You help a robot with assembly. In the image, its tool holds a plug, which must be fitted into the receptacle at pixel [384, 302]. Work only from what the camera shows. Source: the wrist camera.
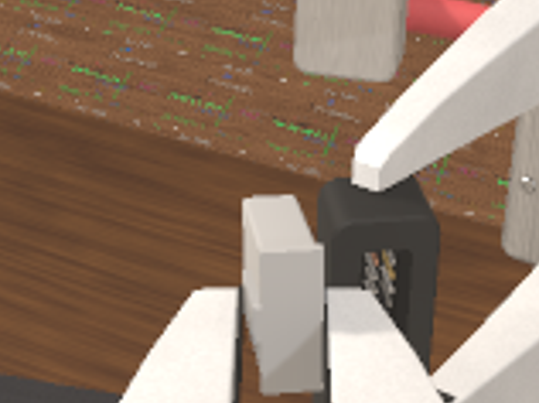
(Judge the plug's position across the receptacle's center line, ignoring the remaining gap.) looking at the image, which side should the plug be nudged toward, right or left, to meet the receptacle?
right
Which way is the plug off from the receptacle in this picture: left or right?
left
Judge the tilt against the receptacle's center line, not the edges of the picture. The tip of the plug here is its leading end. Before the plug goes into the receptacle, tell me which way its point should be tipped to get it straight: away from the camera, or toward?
Toward
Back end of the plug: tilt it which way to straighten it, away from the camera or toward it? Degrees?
Away from the camera, 7°
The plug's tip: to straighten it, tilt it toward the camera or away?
Toward, by 7°.
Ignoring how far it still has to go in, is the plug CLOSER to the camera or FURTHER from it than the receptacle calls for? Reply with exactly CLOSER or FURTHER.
CLOSER
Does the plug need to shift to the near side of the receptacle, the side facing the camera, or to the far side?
far
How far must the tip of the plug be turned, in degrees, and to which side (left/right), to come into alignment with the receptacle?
3 degrees, right
